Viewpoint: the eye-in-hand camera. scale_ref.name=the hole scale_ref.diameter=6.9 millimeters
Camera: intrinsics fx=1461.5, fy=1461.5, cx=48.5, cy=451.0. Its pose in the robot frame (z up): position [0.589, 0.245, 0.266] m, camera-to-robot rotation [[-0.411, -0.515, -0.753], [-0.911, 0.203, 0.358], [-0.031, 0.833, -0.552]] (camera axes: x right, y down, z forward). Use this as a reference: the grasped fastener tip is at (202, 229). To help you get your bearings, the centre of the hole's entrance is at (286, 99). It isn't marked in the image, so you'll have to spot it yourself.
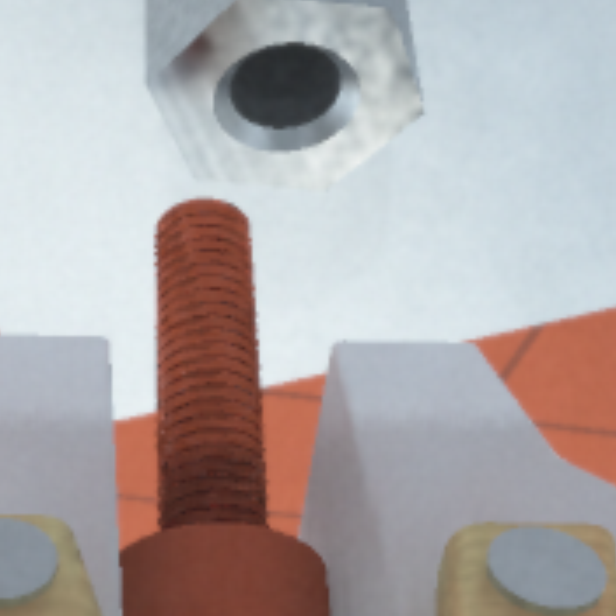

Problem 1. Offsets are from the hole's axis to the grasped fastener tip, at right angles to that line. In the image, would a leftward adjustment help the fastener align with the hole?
No

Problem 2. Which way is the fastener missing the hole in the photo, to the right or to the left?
It's missing it to the left.

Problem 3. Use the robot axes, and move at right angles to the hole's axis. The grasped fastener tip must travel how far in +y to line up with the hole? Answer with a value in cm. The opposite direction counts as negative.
-0.61

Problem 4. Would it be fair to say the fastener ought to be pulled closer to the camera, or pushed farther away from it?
pulled

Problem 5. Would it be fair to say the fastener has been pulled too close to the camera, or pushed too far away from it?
pushed

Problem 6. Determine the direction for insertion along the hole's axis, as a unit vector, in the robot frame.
[0.00, 0.00, -1.00]

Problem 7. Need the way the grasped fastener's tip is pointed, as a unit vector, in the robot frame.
[0.00, 0.00, -1.00]
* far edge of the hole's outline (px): (287, 140)
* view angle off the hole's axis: 43°
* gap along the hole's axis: 0.75 cm
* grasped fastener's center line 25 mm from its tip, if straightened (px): (215, 593)
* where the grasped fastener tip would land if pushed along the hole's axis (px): (199, 141)
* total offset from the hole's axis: 0.62 cm
